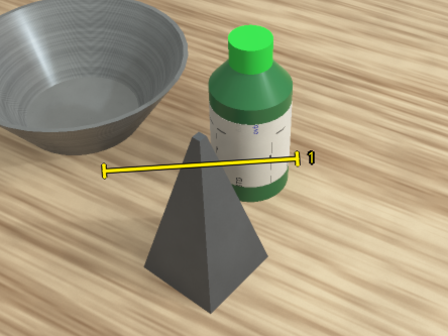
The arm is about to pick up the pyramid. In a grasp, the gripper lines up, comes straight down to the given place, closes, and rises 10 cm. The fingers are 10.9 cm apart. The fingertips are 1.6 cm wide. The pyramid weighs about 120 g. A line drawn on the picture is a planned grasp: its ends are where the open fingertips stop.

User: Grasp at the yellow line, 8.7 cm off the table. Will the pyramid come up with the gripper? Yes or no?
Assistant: Yes
